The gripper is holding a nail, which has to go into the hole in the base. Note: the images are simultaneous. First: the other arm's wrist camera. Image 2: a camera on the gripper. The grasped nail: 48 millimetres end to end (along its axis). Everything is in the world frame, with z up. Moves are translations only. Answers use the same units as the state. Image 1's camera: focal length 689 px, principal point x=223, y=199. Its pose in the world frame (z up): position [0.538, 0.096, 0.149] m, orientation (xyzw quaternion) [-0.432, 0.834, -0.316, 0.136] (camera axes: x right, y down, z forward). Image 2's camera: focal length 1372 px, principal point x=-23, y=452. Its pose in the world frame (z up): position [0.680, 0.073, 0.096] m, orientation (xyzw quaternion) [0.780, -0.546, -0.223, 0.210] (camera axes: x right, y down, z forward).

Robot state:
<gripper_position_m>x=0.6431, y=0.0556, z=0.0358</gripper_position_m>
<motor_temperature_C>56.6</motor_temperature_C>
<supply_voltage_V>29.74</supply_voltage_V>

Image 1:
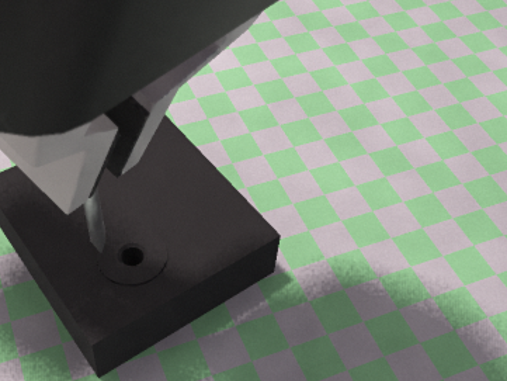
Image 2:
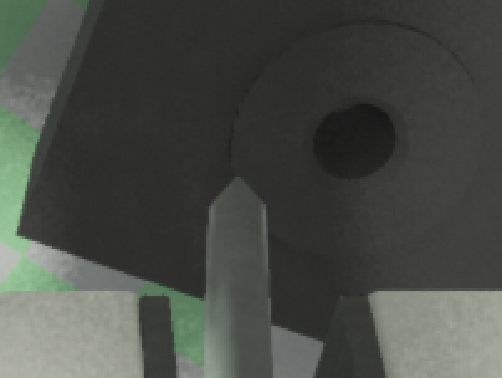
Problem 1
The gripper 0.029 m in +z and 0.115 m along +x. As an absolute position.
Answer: x=0.7581, y=0.0556, z=0.0648

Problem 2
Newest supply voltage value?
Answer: 29.74 V
